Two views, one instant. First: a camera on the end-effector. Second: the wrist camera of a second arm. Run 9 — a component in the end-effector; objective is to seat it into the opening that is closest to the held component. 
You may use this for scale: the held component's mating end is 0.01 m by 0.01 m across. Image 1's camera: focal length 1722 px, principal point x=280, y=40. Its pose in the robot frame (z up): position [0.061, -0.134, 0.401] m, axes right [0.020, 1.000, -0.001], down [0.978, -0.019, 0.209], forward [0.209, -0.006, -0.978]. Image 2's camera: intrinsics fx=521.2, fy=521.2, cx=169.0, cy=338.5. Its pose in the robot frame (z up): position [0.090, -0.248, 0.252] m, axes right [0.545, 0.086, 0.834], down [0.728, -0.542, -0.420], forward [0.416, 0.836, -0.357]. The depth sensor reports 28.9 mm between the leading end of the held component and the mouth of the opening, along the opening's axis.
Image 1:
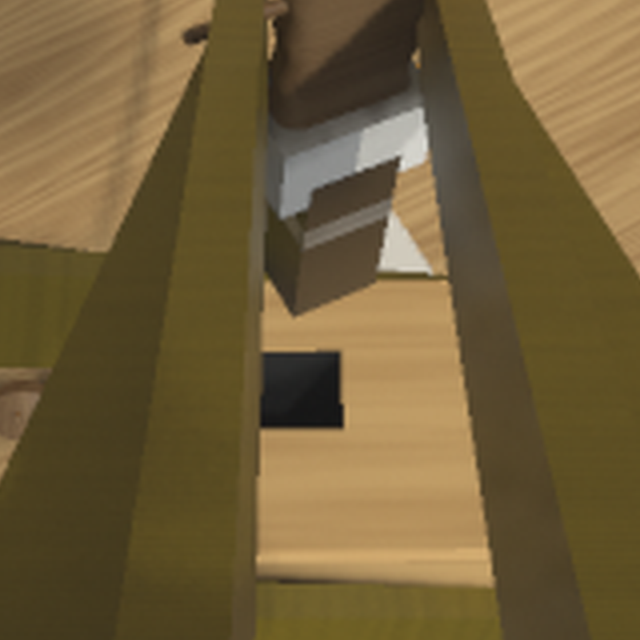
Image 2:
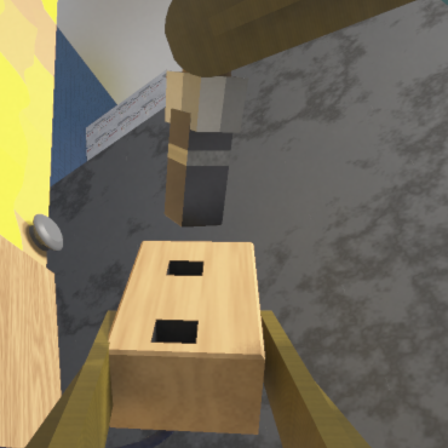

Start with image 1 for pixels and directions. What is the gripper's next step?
Swing the component's rear end 5° left and 5° farther from the camera, pivoting on its leading end. Twist it 28° clockwise, as seen from its rear end. Shift the component 2.1 mm left and 4.3 mm farther from the camera. Then guide it straight in.
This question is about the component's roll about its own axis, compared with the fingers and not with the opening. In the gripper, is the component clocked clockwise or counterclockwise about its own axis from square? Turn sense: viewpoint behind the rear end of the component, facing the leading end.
counterclockwise
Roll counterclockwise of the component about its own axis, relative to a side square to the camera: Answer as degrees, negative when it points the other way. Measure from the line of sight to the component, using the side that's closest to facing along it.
+36
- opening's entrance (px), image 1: x=295, y=390
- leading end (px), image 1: x=311, y=267
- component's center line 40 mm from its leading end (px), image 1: x=349, y=19
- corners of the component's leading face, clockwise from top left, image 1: x=252, y=249, x=328, y=219, x=371, y=285, x=293, y=318
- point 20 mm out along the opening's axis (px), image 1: x=293, y=287
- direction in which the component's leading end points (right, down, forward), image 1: [-0.07, 0.66, 0.75]
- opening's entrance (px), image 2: x=175, y=331
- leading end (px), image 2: x=192, y=220
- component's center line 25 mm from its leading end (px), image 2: x=203, y=101
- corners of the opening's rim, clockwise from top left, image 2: x=155, y=319, x=198, y=320, x=196, y=344, x=150, y=342
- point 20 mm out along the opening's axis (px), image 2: x=173, y=259
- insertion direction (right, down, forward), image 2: [0.02, 0.84, 0.54]
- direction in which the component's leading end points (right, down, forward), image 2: [-0.07, 0.88, 0.47]
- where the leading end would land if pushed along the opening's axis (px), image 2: x=192, y=327
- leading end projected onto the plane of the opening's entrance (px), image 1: x=312, y=420
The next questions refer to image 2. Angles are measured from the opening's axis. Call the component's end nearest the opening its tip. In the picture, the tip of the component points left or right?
left
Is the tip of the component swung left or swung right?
It's swung left.
